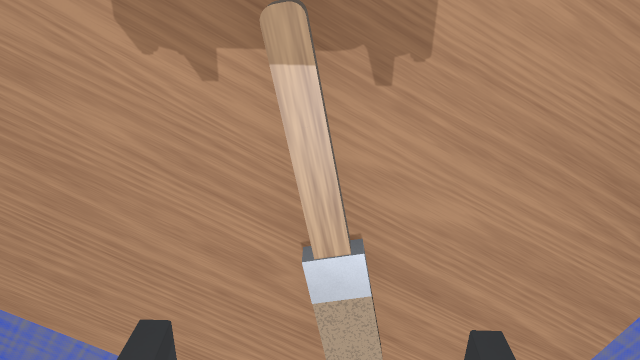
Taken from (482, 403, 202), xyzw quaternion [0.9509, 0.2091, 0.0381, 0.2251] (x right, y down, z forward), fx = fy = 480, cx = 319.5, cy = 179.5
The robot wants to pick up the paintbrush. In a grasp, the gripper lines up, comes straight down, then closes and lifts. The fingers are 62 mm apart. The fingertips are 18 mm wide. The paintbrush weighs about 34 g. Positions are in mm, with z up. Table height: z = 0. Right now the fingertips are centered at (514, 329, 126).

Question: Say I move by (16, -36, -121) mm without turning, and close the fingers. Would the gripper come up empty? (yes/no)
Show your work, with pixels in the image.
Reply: Open fingertips: (259, 218) and (389, 222)
Their height above the table: 6 mm
Way in: clear.
The fingers overlap it by 6 mm from their tips.
Width at the pads: 21 mm
Once gripped, the pads press on it head-on.
Weight: about 34 g
Center of mass: (328, 230), 5 mm horizontally from the middle of where it's gripped
The pads can hold that.
Answer: no
